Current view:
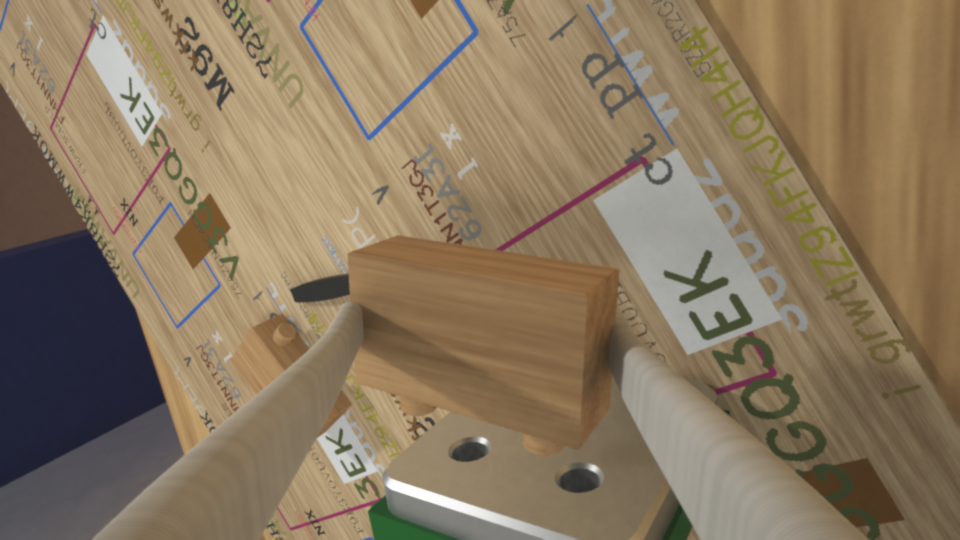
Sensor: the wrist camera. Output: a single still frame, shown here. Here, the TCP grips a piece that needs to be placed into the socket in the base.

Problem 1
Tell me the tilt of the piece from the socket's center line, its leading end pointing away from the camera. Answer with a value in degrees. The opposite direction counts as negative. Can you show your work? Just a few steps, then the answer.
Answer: If it were straight, the piece would be seen about 59° from end-on
It's seen about 59° from end-on
Its back end leans 59 - 59 = 0°
So: 0
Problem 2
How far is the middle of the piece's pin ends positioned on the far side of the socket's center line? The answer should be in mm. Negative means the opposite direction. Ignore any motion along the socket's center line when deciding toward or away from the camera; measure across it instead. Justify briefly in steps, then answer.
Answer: Leading end at [477, 425], socket at [521, 462]
Gap along the axis ≈ 20.4 mm
Pushed straight in, it lands at [489, 501]
Its miss has a component of 33.8 px closer to the camera
Scale that way ≈ 2.5 px/mm
Offset = 33.8 / 2.5 = 13.5 mm
So: -13.5
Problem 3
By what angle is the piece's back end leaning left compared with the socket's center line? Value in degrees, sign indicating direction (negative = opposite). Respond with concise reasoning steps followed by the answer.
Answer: Leading end at [477, 425]
30 mm back along its center line: [477, 301]
If it were straight, that would be at [458, 302]
The difference has a component of 19.0 px right
At about 4.71 px/mm, that's 19.0 / 4.71 = 4.0 mm
Its back end leans asin(4.0 / 30) = 8° that way, so its leading end points left
So: -8
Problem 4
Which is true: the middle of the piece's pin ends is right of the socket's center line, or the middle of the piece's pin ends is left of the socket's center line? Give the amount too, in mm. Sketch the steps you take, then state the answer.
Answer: Leading end at [477, 425], socket at [521, 462]
Gap along the axis ≈ 20.4 mm
Pushed straight in, it lands at [489, 501]
Its miss has a component of 36.9 px left
Scale that way ≈ 4.06 px/mm
Offset = 36.9 / 4.06 = 9.1 mm
So: left, 9.1 mm
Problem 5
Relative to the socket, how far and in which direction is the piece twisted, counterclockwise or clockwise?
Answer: It's twisted 3° counterclockwise.
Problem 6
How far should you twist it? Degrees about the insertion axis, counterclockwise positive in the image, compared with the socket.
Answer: -3
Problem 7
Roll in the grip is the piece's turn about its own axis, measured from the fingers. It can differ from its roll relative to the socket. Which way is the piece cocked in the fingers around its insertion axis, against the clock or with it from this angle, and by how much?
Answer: With the clock, 30°
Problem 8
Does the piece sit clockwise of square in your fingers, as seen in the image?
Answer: Yes
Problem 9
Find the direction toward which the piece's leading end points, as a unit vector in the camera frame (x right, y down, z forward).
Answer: [0.00, 0.95, 0.30]
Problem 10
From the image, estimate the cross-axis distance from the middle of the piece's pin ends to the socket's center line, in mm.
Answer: 16.3 mm
